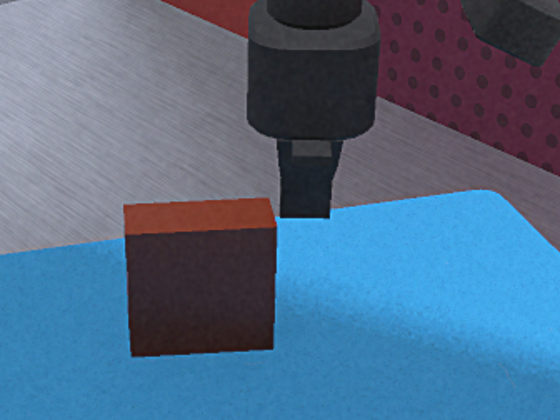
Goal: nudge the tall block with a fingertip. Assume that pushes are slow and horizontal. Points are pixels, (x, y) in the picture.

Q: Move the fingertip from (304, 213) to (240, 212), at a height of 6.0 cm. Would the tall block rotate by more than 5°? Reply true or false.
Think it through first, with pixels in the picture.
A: In the picture, it goes mostly left.
The center of mass is at (199, 278). Projected to the push's height, it's at (199, 230).
The push's line passes above the center of mass.
Pushing left, above the center of mass, turns it counterclockwise.
Answer: true
